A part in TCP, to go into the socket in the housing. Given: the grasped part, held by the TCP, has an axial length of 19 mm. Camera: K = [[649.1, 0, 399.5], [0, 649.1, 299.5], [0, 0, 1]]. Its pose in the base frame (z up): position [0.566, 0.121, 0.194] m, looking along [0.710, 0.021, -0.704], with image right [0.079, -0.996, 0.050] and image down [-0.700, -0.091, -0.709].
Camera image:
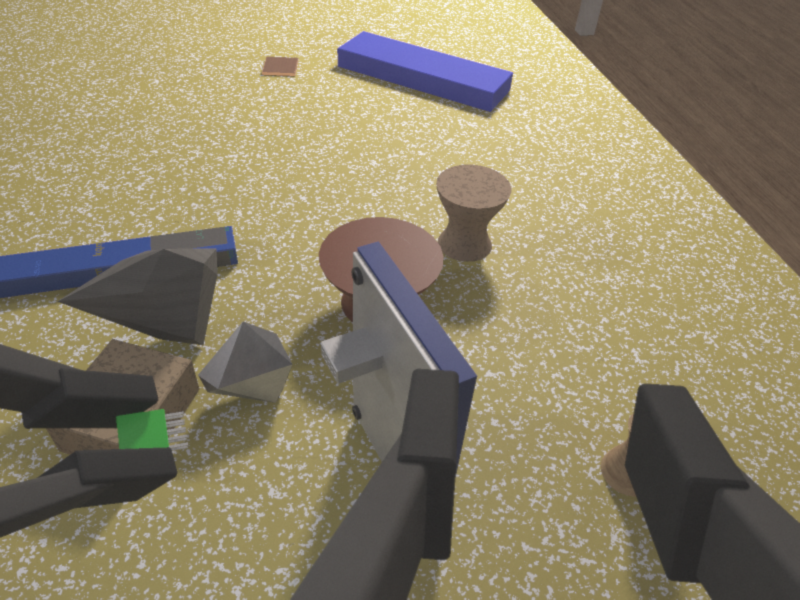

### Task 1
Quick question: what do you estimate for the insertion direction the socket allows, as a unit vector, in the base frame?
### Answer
[0.52, -0.85, 0.00]
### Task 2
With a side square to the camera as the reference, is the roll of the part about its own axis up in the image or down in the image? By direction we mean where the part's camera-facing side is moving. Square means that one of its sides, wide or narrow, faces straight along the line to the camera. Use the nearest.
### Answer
Up
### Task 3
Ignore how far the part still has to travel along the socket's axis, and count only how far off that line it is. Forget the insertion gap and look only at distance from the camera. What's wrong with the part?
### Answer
Too far from the camera.
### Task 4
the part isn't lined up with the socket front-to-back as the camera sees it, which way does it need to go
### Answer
forward, toward the camera
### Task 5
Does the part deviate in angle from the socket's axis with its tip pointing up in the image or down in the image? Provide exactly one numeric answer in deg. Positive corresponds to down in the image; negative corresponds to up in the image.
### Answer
10.5
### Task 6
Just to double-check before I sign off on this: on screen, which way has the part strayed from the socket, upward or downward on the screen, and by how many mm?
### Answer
Downward, 5.0 mm
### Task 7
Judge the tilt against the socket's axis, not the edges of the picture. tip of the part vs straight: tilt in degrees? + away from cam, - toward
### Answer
+4.0°
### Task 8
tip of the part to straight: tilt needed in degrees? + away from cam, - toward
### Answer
-4.0°
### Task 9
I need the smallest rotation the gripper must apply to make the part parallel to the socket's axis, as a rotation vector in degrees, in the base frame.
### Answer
[-8, -5, 6]
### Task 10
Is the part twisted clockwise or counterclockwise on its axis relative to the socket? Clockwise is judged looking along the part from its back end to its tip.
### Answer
Clockwise
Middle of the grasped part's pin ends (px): (185, 429)
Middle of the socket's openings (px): (328, 362)
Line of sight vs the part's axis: 85.9 degrees
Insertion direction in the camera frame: [0.89, -0.29, 0.35]
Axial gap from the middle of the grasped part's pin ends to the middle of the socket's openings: 48.6 mm
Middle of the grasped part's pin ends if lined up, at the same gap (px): (180, 414)
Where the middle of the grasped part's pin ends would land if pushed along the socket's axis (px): (329, 378)
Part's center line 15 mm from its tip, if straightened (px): (136, 447)
